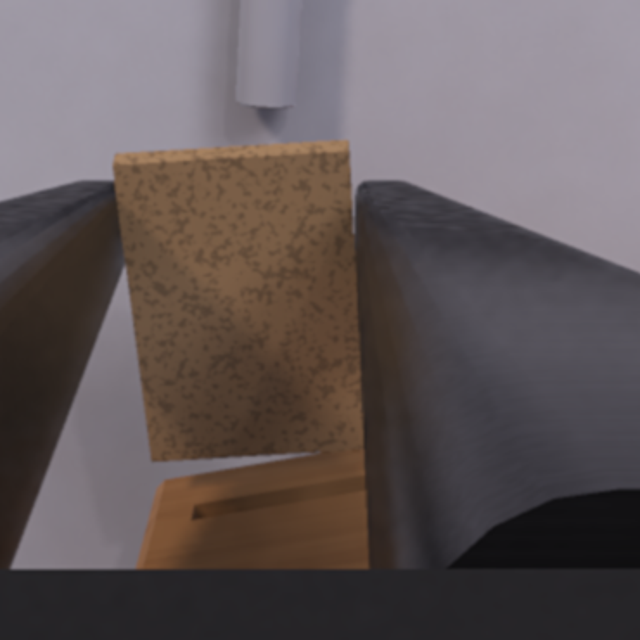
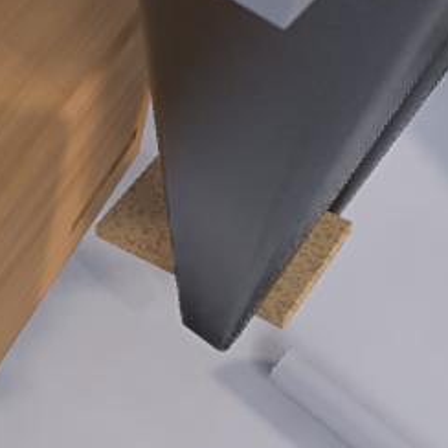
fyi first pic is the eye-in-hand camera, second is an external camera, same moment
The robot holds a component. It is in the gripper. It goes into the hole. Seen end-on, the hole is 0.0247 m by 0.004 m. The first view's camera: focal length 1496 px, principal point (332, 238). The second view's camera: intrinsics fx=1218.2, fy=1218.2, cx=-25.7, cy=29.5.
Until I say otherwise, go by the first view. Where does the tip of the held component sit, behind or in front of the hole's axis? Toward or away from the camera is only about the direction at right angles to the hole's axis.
behind

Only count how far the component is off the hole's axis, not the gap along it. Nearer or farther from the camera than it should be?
farther

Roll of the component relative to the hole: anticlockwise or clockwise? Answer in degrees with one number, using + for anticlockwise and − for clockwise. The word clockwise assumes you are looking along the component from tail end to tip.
-0.4

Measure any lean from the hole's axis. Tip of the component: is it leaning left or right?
Left.

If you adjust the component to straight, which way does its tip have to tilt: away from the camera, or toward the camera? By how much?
Toward the camera, 13.5 degrees
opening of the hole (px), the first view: (306, 492)
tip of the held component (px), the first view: (258, 450)
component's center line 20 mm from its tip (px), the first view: (244, 290)
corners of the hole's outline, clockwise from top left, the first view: (194, 504), (418, 465), (421, 480), (191, 520)
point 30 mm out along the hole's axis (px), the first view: (251, 224)
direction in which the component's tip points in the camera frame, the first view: [0.05, 0.89, 0.46]
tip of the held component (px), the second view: (132, 188)
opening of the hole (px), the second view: (104, 180)
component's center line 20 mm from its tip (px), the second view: (232, 234)
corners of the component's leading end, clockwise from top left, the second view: (167, 142), (168, 152), (95, 236), (94, 226)
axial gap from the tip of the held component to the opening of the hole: 3.8 mm
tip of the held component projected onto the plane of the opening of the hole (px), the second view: (113, 178)
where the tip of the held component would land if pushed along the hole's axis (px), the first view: (265, 481)
